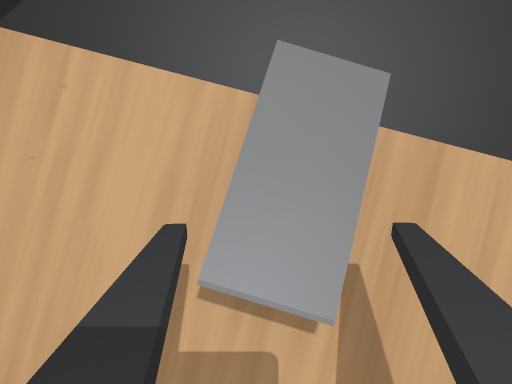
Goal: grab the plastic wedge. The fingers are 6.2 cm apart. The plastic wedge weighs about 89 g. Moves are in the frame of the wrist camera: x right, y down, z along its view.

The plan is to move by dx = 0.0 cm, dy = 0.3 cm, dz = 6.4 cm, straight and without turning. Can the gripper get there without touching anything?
No.
